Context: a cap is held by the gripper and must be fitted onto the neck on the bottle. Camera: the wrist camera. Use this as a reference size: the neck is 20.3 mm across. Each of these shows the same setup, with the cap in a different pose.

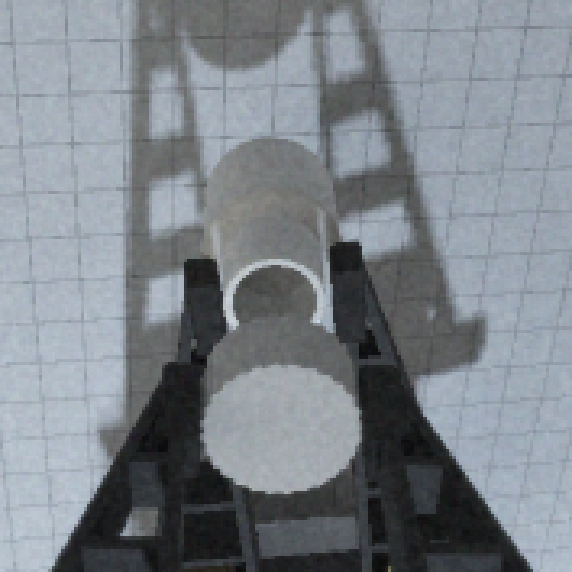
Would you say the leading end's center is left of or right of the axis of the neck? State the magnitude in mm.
0 mm

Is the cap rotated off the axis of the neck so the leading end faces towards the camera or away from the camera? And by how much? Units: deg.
0°
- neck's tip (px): (274, 303)
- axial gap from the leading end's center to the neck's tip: 27 mm

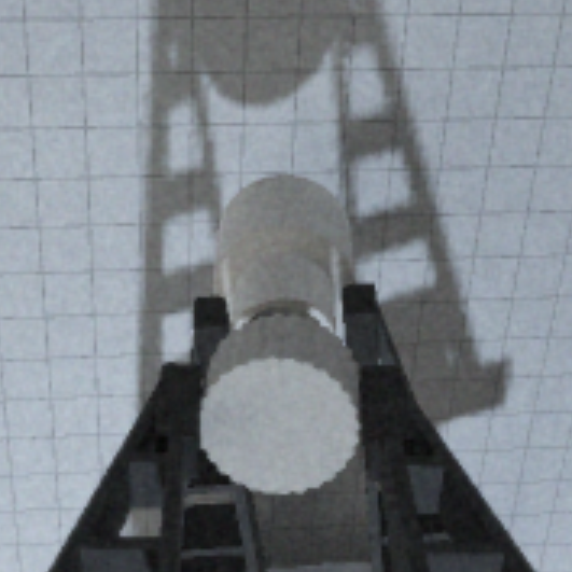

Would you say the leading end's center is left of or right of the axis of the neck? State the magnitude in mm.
0 mm

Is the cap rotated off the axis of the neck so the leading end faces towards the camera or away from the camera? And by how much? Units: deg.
away, 2°
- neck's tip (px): (282, 344)
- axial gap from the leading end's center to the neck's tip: 16 mm
